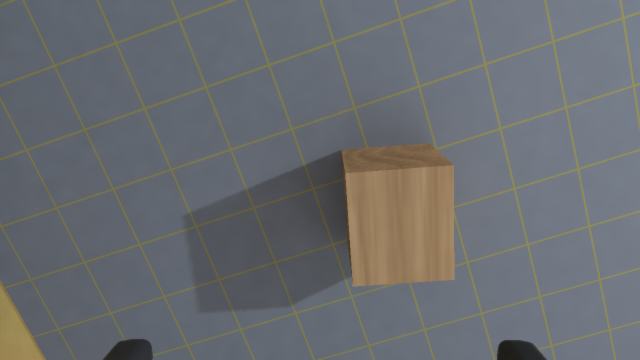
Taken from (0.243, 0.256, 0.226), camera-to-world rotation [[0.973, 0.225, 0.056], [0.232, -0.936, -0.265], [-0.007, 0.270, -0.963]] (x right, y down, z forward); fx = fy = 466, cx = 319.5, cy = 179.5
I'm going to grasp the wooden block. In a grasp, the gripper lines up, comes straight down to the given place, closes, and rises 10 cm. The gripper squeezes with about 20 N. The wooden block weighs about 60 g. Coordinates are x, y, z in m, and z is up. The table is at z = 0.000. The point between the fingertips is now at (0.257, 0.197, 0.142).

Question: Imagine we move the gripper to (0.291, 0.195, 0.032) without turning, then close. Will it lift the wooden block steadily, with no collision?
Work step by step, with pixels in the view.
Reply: Open fingertips: (315, 216) and (479, 216)
Their height above the table: 0.032 m
Way in: clear.
The fingers overlap it by 0.013 m from their tips.
Width at the pads: 0.043 m
Once gripped, the pads press on it about 5° from head-on.
Weight: about 60 g
Center of mass: (393, 210), 0.001 m horizontally from the middle of where it's gripped
The pads can hold that.
Answer: Yes

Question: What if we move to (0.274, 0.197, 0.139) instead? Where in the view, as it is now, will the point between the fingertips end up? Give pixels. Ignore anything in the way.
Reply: (398, 358)

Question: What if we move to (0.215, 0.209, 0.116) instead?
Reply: (169, 212)

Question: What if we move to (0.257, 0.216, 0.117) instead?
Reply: (341, 226)
